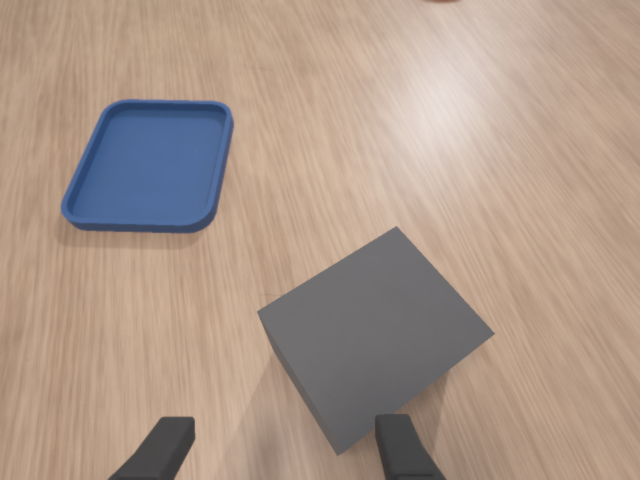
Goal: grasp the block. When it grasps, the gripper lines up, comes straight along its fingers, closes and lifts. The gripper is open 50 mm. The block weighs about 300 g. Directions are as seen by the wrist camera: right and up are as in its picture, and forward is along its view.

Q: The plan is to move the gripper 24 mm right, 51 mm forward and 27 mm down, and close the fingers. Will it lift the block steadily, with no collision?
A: No
